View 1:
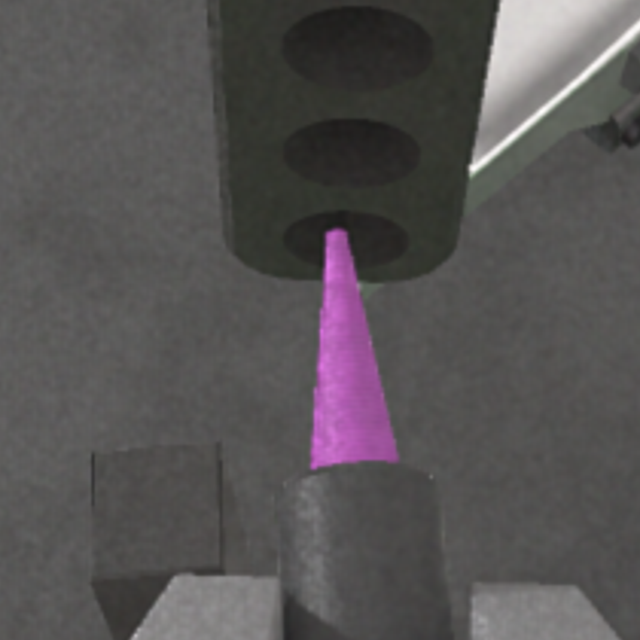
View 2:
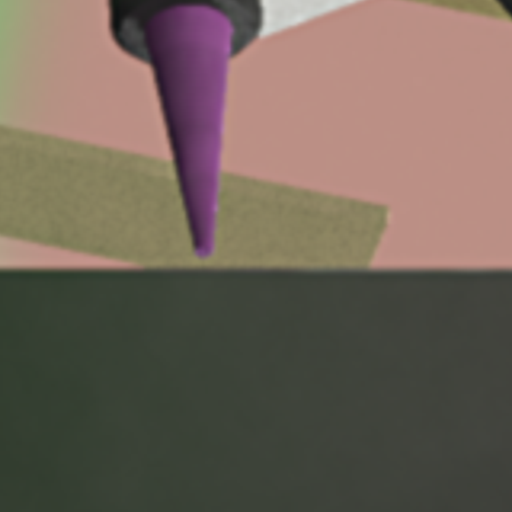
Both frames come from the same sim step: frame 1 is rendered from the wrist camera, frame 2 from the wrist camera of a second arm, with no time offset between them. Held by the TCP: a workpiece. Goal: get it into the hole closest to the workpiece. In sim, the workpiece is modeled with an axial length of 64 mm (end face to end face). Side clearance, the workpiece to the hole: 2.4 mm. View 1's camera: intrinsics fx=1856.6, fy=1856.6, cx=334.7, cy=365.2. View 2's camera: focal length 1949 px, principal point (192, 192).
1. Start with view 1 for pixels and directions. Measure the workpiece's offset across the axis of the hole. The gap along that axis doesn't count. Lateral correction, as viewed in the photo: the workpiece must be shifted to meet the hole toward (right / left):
Right

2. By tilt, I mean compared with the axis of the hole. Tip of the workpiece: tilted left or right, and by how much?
Left by 5°

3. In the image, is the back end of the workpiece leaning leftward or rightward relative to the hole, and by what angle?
Rightward, 5°

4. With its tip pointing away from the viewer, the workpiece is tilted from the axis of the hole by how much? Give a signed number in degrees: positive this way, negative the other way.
-4

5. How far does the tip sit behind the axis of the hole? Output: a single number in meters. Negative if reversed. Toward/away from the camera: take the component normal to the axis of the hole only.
-0.0022

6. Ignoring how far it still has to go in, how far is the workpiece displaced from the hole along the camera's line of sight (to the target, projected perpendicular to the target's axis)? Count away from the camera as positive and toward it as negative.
-2.2 mm
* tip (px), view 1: (336, 234)
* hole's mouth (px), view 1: (351, 154)
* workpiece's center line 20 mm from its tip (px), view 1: (353, 447)
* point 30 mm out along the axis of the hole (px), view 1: (344, 458)
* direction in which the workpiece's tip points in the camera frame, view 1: [-0.07, -0.94, 0.34]
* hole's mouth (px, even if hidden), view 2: (177, 339)
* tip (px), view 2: (204, 252)
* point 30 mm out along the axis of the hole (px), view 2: (178, 59)
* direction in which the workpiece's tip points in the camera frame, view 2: [0.06, 0.85, -0.52]
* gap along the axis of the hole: 0.0095 m
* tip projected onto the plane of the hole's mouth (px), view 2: (204, 347)
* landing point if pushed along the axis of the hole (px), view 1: (339, 142)

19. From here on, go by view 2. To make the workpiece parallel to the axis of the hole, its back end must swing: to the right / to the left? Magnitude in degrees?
4° right
